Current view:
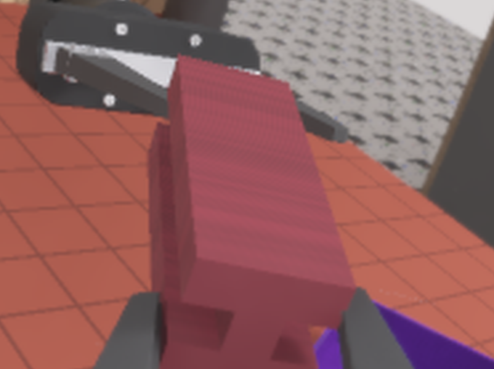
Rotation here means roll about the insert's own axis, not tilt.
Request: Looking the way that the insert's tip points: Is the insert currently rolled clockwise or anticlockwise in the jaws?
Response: clockwise

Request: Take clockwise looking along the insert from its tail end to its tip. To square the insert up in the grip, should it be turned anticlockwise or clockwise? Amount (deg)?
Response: 19 degrees anticlockwise

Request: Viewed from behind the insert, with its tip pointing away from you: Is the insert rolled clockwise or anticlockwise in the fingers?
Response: clockwise

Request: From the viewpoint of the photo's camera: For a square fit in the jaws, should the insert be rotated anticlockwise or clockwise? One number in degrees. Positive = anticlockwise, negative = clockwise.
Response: 19
